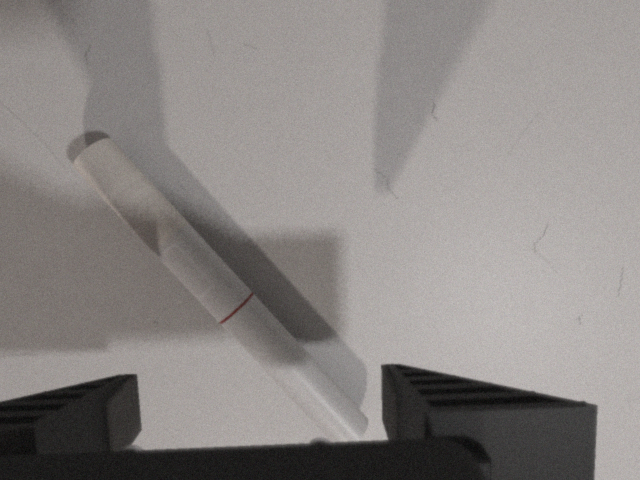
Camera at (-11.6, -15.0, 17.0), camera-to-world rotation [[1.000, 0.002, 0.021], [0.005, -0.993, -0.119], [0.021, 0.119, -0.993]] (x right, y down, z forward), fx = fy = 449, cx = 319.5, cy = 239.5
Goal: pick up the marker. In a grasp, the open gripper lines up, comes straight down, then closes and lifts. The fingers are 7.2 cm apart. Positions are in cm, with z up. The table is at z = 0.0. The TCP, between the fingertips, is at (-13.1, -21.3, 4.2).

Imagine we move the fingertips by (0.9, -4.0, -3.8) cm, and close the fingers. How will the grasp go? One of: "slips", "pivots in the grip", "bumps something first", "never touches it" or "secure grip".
slips

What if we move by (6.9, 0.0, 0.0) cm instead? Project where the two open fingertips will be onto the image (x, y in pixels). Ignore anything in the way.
(372, 400) and (609, 391)

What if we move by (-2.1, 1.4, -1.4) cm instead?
(89, 340) and (312, 332)

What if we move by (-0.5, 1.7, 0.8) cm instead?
(108, 355) and (368, 345)

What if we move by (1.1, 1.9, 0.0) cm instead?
(176, 340) and (421, 331)
